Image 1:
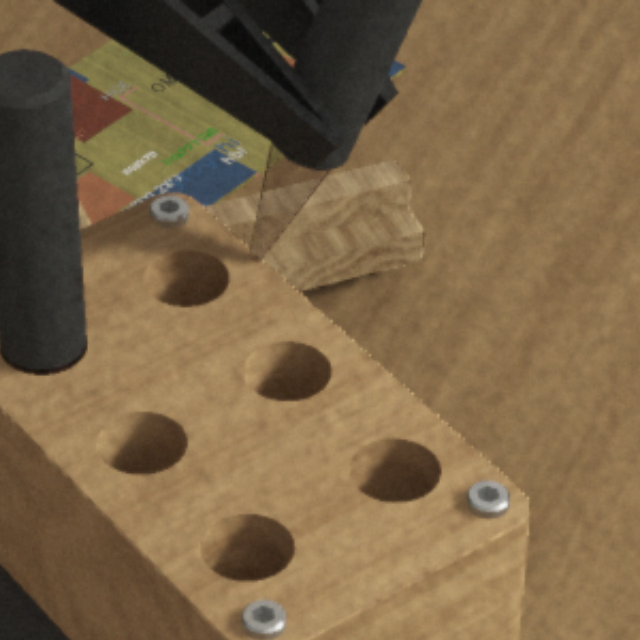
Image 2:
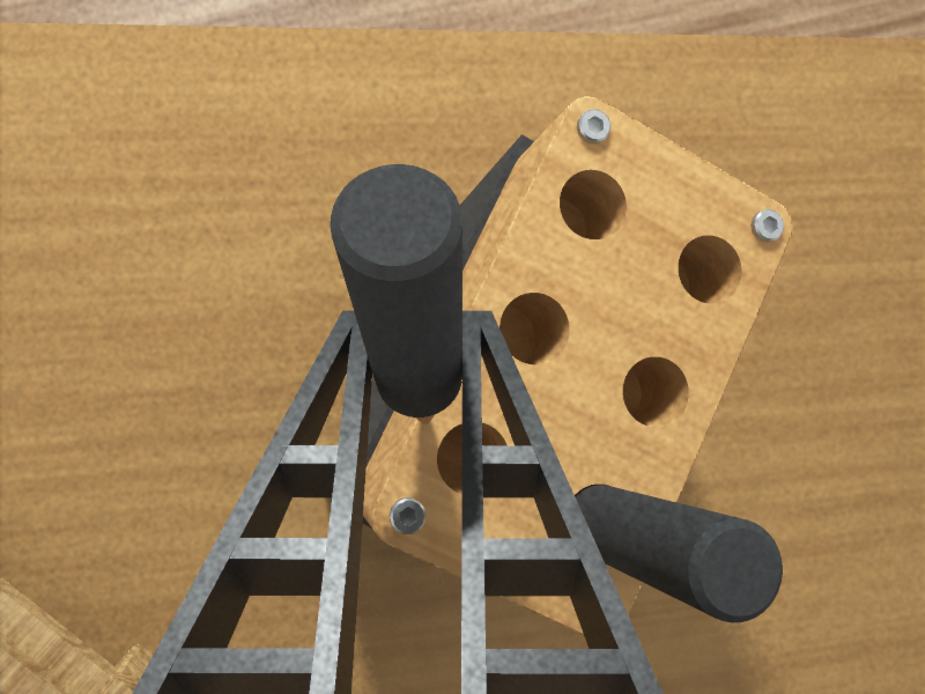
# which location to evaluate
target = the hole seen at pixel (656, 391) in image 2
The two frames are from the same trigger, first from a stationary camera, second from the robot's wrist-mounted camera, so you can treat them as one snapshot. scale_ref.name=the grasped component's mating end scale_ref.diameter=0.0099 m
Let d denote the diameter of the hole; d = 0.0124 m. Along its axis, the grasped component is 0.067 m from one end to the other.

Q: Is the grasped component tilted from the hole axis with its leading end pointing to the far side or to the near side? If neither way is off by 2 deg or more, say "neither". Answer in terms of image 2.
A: Far side
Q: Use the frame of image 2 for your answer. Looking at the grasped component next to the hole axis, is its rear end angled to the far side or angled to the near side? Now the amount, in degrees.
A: Near side, 11.6 deg
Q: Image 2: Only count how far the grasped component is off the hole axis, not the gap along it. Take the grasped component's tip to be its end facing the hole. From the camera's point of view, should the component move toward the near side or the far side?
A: Toward the far side.
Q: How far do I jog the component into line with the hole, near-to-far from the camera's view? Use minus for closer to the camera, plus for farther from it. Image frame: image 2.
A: +41 mm
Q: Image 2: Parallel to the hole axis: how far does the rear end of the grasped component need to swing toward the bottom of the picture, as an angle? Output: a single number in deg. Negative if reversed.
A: 16.8
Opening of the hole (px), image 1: (142, 442)
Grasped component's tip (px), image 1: (255, 257)
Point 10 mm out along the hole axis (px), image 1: (139, 388)
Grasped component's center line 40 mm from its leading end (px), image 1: (355, 36)
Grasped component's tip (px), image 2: (425, 418)
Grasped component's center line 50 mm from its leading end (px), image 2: (407, 293)
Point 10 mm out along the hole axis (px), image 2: (681, 390)
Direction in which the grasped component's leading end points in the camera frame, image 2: [0.00, 0.35, 0.94]
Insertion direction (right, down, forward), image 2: [-0.20, 0.07, 0.98]
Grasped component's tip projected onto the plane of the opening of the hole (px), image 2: (424, 418)
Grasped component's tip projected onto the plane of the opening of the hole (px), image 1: (255, 259)
